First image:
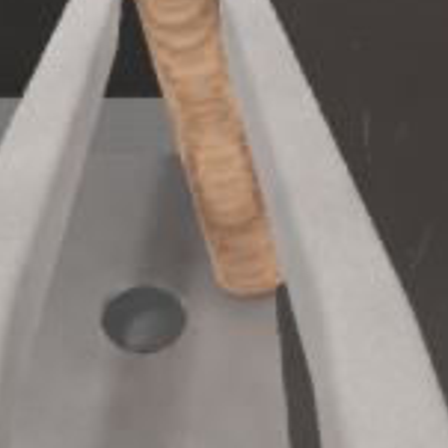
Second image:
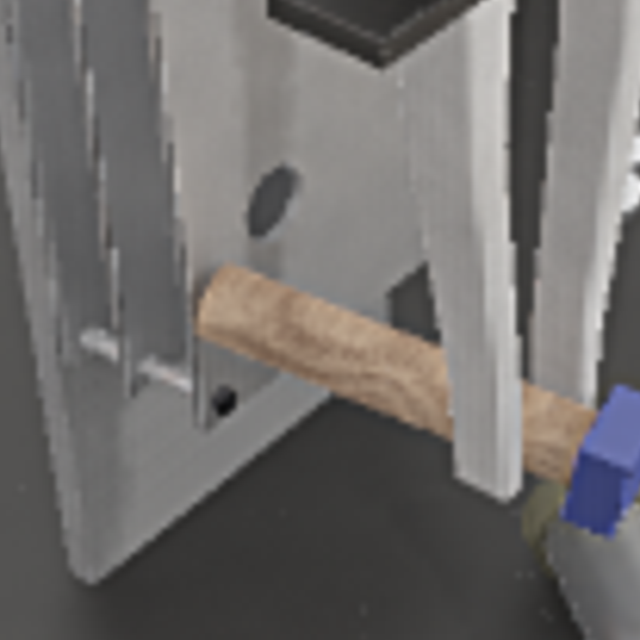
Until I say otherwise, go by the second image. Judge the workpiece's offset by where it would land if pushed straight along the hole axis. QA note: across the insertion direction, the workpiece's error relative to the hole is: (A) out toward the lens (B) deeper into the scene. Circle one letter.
A
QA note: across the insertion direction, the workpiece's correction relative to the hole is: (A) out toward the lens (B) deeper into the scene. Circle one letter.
B
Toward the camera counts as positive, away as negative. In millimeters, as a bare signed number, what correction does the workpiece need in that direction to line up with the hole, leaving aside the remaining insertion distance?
-8.9
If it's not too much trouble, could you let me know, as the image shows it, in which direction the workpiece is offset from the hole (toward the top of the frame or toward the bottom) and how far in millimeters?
Toward the bottom of the frame, 22.4 mm
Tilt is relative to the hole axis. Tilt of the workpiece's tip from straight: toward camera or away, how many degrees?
Toward, 18.7°
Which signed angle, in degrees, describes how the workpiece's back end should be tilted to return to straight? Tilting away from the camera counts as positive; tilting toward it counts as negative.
-18.7°
